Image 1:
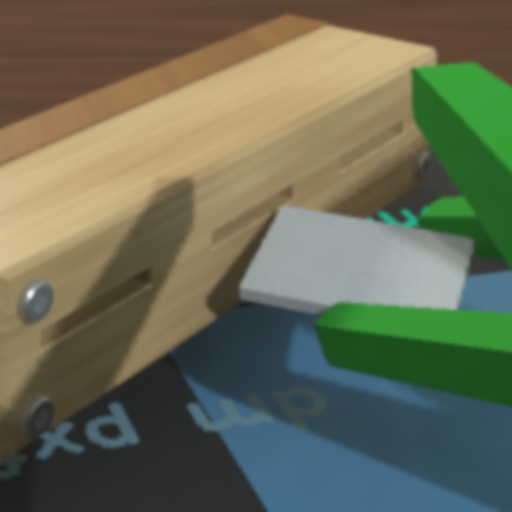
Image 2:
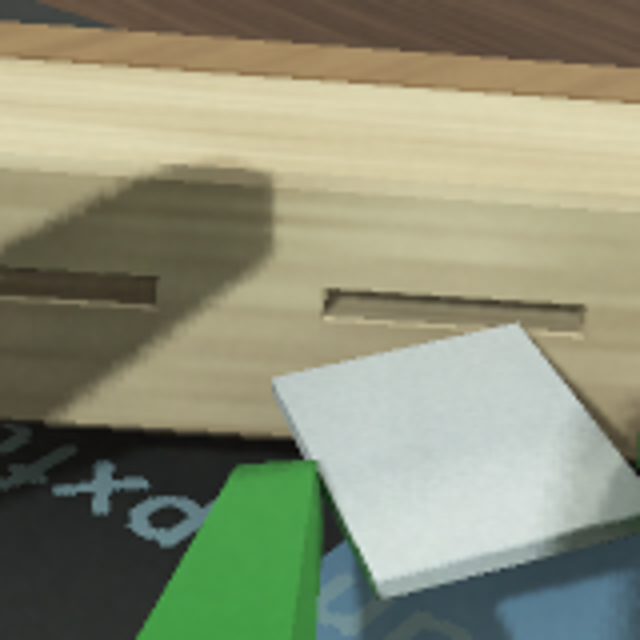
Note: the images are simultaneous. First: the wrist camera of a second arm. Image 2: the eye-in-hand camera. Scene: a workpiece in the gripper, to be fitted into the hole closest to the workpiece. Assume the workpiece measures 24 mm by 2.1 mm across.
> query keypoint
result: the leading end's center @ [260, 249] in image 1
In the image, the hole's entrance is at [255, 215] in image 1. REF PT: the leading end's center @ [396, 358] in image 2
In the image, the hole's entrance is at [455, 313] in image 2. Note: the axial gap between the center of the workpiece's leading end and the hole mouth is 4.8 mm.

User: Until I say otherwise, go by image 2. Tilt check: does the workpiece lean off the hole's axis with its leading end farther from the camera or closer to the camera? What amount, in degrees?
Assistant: Closer, 3.1°

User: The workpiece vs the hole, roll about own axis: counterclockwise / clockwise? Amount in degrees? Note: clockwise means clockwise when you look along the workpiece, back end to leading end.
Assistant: Counterclockwise, 9.4°

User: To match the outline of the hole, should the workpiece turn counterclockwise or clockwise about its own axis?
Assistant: Clockwise

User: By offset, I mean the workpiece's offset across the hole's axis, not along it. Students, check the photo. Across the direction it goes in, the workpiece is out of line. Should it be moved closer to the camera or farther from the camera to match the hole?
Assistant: Closer

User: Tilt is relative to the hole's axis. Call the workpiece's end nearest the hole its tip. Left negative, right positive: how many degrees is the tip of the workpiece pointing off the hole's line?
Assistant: -16.0°

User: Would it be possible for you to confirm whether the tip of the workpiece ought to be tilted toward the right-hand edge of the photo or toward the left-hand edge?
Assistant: It ought to be tilted toward the right-hand edge.

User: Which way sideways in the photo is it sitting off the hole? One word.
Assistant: left
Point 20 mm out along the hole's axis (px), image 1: [362, 249]
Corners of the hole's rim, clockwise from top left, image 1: [212, 232], [295, 184], [294, 199], [212, 248]
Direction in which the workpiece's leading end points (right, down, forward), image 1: [-0.92, -0.12, 0.37]
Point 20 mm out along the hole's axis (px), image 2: [468, 420]
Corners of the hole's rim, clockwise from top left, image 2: [325, 291], [586, 308], [582, 334], [323, 317]
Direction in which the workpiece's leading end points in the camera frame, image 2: [-0.30, -0.48, 0.82]
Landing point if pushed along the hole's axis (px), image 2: [394, 334]
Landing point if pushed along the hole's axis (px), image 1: [236, 241]

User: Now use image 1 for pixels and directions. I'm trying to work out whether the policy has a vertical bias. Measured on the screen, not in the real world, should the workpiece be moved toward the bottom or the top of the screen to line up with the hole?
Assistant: Top

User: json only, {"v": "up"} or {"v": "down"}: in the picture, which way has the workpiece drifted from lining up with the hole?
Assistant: {"v": "down"}

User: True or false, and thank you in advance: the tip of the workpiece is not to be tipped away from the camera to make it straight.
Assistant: False

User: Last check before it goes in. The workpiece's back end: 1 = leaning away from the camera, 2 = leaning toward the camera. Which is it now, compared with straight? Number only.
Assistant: 1
